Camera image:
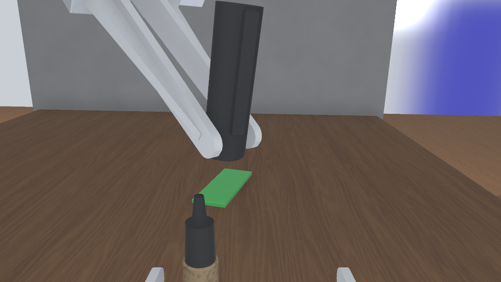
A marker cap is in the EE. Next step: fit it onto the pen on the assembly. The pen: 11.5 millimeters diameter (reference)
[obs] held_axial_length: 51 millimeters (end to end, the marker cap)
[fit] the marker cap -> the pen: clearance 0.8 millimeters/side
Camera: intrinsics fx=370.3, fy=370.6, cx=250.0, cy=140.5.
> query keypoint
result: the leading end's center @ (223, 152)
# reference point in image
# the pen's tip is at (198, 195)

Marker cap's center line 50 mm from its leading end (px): (239, 6)
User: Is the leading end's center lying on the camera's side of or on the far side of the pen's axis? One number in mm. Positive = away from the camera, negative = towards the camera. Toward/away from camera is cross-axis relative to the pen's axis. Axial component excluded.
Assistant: 6.9
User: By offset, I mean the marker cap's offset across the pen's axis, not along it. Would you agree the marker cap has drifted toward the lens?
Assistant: No
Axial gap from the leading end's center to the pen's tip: 13.5 mm
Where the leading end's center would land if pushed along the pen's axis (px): (224, 187)
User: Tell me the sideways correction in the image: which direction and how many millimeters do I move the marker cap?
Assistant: Left, 9.0 mm
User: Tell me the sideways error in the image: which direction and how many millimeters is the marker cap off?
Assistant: Right, 9.0 mm
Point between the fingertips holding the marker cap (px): (237, 148)
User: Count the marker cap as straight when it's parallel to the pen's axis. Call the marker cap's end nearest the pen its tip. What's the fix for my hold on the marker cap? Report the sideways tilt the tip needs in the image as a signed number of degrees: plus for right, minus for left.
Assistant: 5.5°
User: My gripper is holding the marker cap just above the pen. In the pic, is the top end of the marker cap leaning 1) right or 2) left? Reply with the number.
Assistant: 1
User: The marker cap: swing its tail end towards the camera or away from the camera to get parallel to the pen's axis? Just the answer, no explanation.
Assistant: Away
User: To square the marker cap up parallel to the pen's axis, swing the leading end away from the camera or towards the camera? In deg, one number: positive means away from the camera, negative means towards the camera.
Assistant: -6.0
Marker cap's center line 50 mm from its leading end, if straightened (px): (223, 5)
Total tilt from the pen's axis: 8.1°
